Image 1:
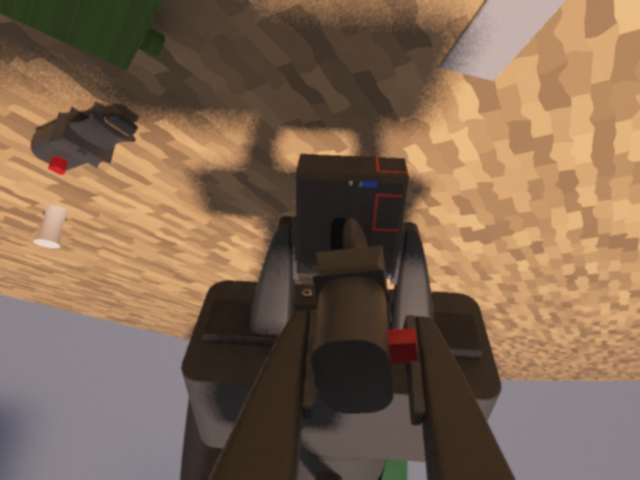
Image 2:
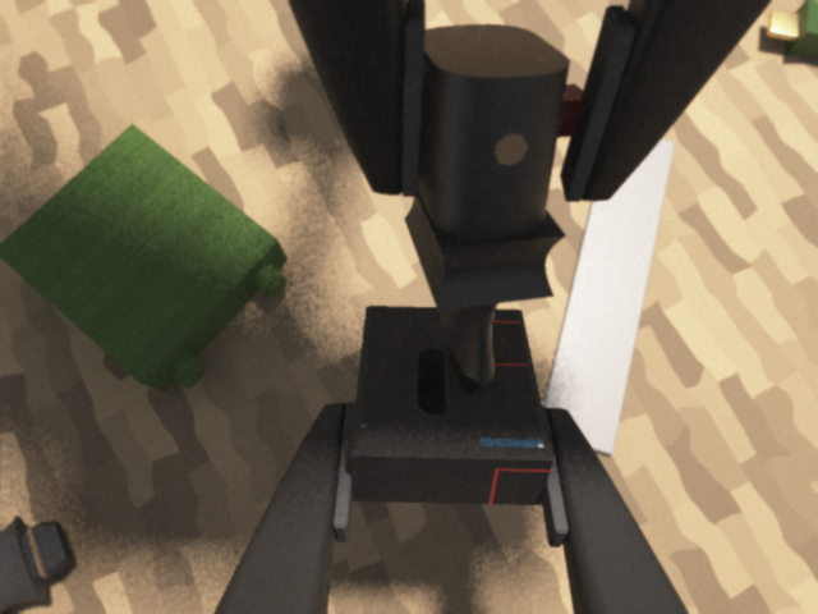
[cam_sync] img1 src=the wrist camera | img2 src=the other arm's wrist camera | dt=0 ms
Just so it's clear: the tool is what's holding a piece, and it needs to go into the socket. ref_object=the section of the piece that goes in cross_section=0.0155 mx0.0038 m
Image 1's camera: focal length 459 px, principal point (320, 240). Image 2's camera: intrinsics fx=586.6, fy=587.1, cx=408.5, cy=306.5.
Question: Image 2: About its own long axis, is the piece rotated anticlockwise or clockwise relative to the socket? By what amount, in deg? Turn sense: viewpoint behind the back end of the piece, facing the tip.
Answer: anticlockwise, 12°
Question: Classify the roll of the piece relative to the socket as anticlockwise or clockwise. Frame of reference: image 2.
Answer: anticlockwise
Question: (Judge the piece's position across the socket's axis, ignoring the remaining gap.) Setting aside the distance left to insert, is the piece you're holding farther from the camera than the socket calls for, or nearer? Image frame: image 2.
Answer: Farther
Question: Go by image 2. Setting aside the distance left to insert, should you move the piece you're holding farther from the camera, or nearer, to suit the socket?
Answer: Nearer
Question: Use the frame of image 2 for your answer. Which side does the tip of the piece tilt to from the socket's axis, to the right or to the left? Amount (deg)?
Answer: right, 1°
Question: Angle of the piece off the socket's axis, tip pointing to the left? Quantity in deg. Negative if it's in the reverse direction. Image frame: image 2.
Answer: -1
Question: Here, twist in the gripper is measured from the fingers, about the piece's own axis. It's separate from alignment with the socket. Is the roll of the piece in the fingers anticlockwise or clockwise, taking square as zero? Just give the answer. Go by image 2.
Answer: anticlockwise
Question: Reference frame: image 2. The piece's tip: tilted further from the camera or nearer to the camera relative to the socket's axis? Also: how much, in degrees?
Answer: nearer, 1°
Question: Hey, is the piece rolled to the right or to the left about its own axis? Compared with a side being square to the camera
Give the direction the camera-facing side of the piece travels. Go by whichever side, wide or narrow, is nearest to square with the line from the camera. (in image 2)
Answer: right
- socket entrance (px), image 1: (339, 239)
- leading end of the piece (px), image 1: (356, 236)
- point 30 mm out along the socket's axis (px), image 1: (336, 296)
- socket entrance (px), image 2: (432, 379)
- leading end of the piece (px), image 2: (462, 372)
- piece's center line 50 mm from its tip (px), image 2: (482, 130)
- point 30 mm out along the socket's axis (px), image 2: (441, 254)
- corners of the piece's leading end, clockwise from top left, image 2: (448, 354), (462, 352), (477, 392), (463, 394)
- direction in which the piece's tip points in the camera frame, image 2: [0.00, 0.78, 0.63]
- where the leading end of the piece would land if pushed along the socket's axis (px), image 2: (462, 373)
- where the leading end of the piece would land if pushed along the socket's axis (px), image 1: (356, 235)
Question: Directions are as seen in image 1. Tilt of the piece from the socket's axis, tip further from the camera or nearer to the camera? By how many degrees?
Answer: further, 1°
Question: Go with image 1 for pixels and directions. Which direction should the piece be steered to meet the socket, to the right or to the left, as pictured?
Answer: It should be steered to the left.
